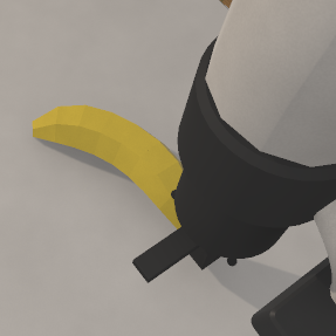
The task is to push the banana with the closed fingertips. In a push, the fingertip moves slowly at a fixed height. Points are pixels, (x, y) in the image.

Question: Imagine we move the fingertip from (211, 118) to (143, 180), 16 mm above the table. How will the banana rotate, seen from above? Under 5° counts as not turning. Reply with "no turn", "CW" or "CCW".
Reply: CW
